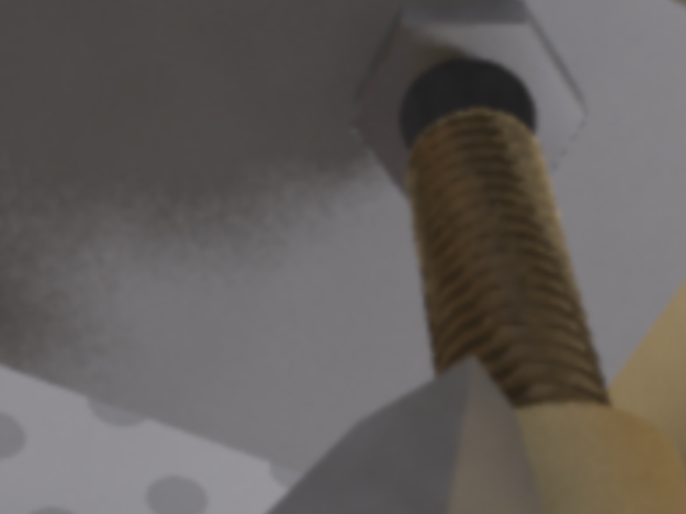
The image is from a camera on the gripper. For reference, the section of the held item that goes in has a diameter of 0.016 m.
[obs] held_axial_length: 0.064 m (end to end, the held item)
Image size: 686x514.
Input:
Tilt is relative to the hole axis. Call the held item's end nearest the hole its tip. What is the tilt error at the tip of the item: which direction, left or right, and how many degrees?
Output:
Left, 5.5°

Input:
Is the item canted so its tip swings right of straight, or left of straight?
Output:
Left

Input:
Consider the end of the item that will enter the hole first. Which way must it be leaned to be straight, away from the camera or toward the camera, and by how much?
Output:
Away from the camera, 9.4°
